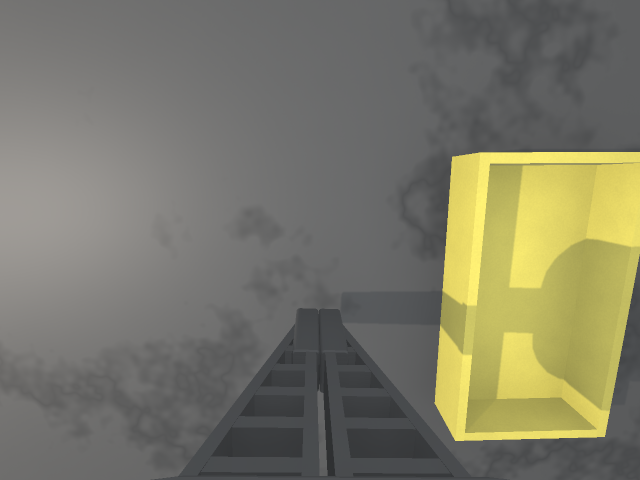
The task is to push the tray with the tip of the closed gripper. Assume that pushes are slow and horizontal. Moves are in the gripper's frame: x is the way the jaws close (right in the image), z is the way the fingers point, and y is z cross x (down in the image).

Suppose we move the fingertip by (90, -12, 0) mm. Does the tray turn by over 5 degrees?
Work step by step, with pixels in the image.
The push goes from (317, 325) to (529, 303).
In the image, it goes mostly right.
The center of mass is at (523, 294). Projected to the push's height, it's at (539, 303).
The push's line passes through the center of mass.
Pushing right, through the center of mass, slides it with almost no turn.
Answer: No

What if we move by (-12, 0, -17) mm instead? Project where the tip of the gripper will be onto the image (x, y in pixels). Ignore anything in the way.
(287, 345)

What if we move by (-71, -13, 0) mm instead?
(147, 292)

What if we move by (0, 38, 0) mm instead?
(314, 403)

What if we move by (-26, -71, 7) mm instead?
(259, 151)
